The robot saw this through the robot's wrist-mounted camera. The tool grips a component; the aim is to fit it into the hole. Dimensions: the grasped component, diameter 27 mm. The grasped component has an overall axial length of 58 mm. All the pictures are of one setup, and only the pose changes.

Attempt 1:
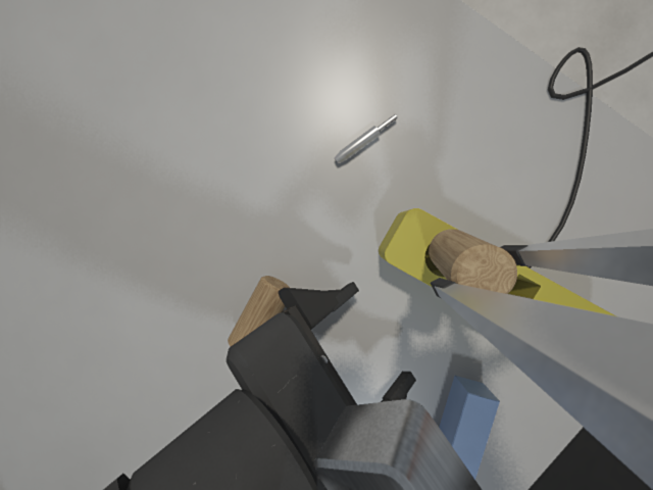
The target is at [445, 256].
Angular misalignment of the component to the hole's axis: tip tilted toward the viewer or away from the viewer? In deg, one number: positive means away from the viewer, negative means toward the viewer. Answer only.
5
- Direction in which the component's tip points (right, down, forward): [0.18, -0.18, 0.97]

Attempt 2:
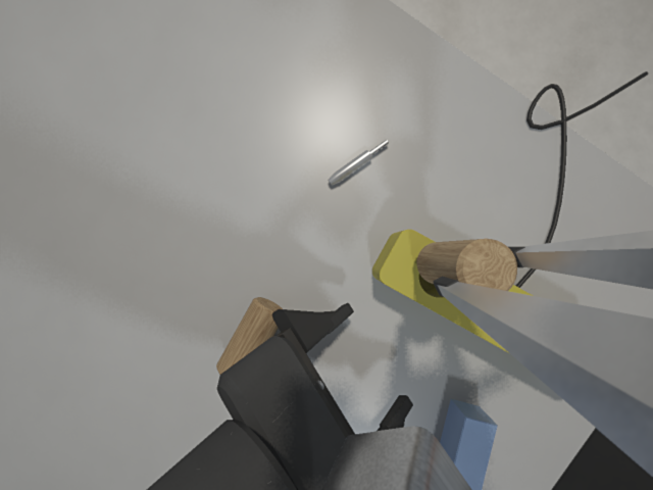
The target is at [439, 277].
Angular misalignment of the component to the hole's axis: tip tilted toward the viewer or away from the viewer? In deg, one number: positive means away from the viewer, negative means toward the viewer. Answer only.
0
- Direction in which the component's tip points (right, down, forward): [0.01, 0.02, 1.00]

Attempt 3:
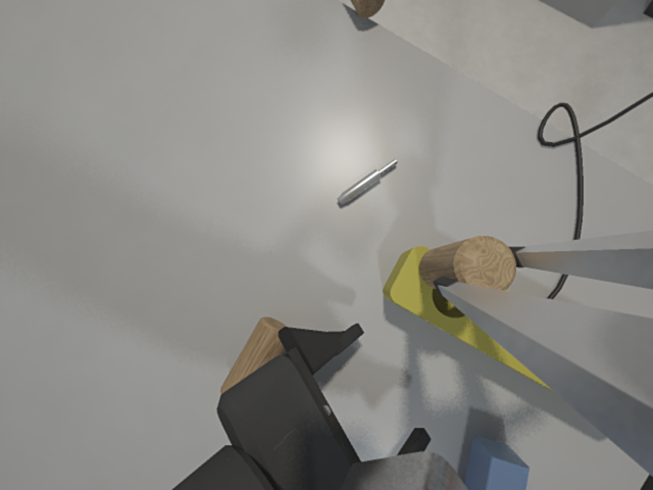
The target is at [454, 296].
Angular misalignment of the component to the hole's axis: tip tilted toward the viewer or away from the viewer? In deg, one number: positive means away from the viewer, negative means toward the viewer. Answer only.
-1
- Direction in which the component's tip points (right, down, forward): [0.05, 0.11, 0.99]

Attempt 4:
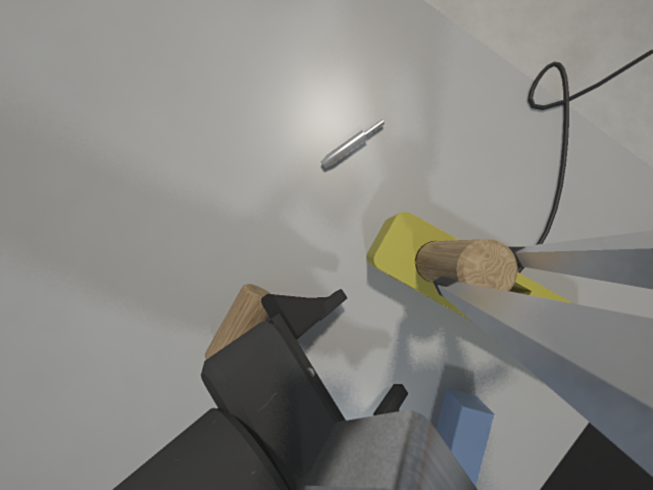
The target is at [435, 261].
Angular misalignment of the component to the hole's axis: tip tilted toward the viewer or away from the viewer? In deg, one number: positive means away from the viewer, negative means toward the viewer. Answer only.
0
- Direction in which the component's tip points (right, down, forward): [0.00, 0.00, 1.00]

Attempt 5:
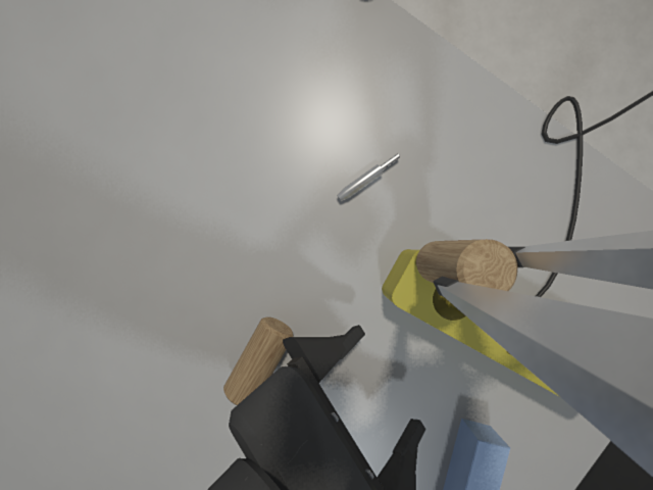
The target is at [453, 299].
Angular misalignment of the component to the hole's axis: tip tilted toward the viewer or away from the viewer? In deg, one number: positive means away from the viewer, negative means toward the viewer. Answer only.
0
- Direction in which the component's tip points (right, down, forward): [0.00, 0.00, 1.00]

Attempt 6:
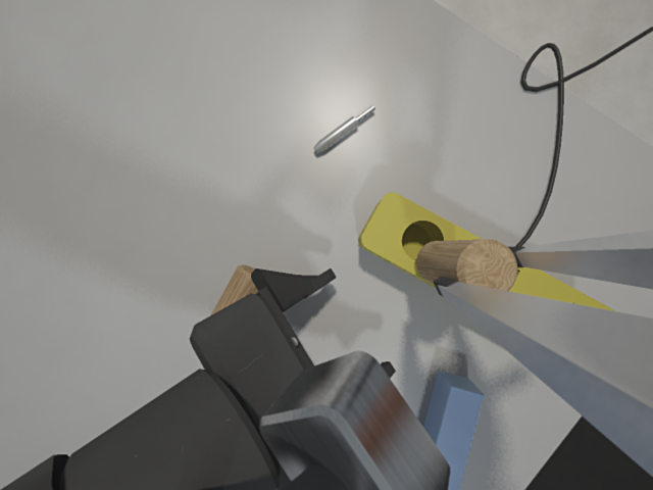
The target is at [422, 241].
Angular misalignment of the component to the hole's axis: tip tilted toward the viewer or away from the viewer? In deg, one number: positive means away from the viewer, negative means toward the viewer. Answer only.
-3
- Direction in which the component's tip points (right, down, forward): [0.00, 0.00, 1.00]

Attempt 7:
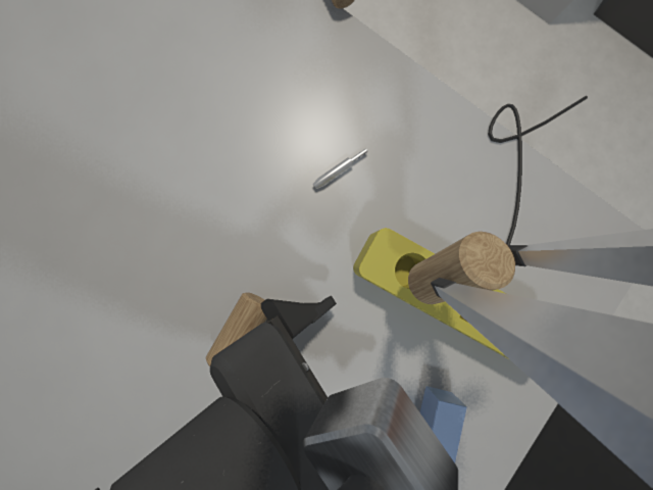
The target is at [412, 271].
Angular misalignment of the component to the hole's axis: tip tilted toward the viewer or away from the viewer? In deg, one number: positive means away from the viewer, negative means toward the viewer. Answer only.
-3
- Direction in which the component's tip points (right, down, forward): [-0.14, 0.32, 0.94]

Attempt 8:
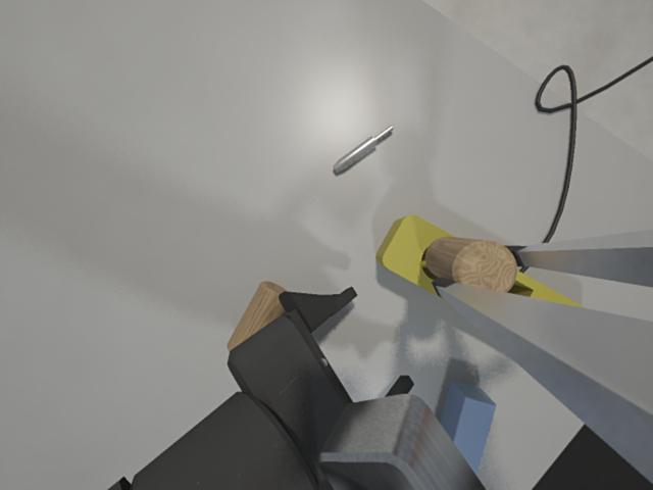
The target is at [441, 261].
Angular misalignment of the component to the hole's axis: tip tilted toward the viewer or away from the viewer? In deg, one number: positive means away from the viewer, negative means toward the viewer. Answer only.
5
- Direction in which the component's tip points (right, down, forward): [0.13, -0.06, 0.99]
